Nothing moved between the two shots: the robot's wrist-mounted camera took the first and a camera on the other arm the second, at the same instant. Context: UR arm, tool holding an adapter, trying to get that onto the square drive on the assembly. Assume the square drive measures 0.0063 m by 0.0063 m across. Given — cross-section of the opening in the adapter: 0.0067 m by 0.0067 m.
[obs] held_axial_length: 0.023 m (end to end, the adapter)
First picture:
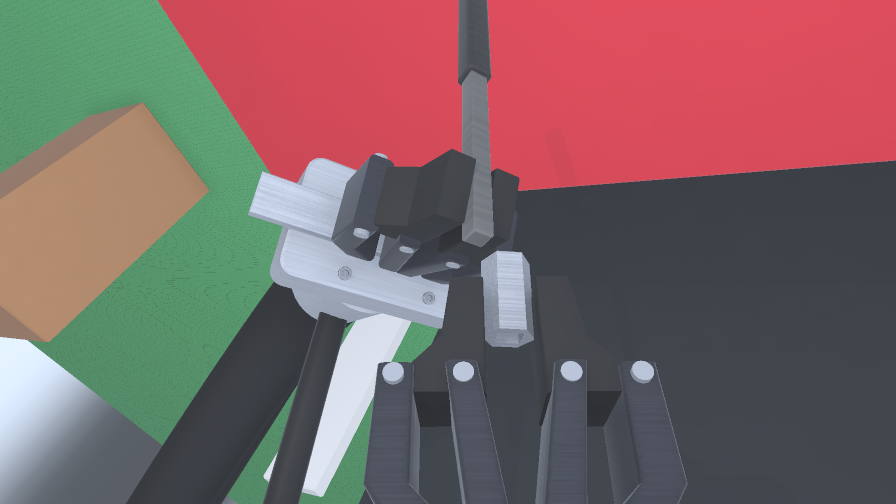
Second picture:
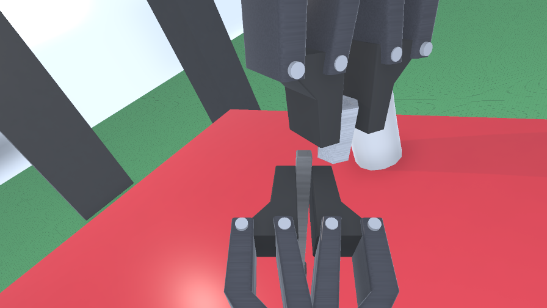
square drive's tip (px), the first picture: (477, 239)
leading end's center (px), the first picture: (505, 262)
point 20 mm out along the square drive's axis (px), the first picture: (479, 304)
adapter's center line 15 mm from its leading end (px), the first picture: (507, 311)
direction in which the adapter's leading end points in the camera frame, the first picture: [0.01, -0.85, 0.52]
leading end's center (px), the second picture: (332, 154)
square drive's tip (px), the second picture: (304, 153)
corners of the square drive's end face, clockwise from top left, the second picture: (297, 149), (310, 150), (311, 156), (297, 156)
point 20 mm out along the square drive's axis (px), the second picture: (306, 107)
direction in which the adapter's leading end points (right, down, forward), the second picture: [-0.04, 0.82, 0.57]
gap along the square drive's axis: 1 mm
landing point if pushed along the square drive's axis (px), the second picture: (332, 157)
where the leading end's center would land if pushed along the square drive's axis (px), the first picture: (504, 257)
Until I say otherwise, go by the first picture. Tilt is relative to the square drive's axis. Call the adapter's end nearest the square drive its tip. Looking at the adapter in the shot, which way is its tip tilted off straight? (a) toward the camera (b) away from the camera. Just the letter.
a
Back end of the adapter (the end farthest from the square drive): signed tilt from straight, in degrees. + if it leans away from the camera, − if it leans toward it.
4°
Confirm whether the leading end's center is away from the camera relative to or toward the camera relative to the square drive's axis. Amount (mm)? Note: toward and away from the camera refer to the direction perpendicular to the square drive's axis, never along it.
9 mm away
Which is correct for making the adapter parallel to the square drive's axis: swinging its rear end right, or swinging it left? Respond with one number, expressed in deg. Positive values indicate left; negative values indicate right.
0
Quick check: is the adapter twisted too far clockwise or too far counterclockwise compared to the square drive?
counterclockwise
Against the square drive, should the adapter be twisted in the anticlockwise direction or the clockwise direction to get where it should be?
clockwise
